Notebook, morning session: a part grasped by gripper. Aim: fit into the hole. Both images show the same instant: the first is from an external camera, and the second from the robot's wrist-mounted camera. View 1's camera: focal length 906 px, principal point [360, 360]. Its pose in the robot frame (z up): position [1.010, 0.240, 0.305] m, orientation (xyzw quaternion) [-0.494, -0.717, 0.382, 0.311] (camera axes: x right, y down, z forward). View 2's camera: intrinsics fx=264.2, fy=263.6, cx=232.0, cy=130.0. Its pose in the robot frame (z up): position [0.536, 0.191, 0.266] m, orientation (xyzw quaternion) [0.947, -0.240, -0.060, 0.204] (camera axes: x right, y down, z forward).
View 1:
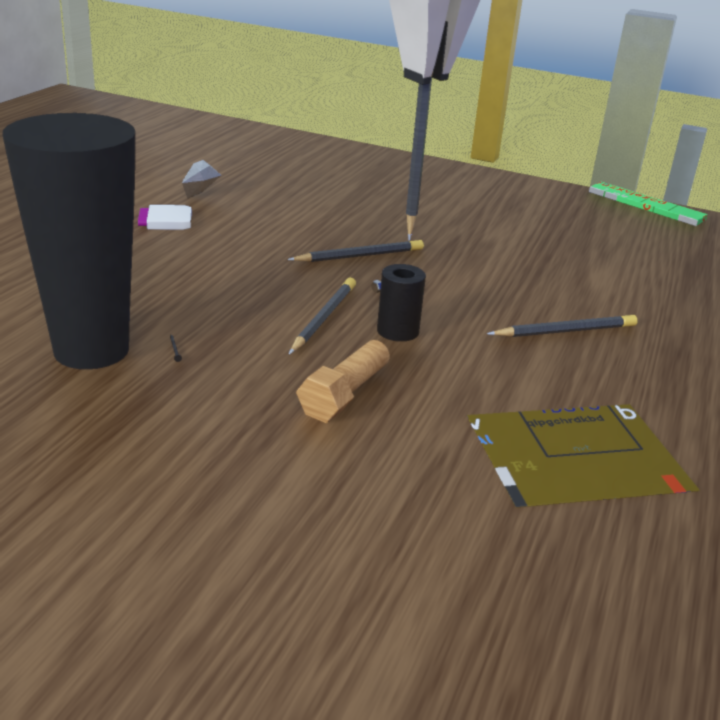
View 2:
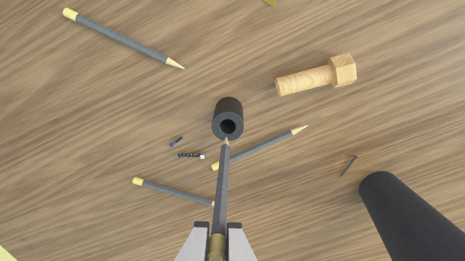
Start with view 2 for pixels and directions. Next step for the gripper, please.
It's lined up and straight, so guide it straight in.
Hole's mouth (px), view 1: [404, 273]
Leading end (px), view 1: [409, 240]
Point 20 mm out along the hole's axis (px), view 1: [406, 245]
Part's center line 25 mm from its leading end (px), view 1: [412, 203]
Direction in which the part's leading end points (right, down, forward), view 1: [-0.07, 0.86, 0.51]
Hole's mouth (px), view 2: [227, 126]
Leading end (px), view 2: [226, 137]
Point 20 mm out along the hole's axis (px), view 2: [226, 136]
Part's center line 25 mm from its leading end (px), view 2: [225, 152]
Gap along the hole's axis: 23.8 mm
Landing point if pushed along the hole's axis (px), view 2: [227, 125]
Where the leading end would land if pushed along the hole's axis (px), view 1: [405, 273]
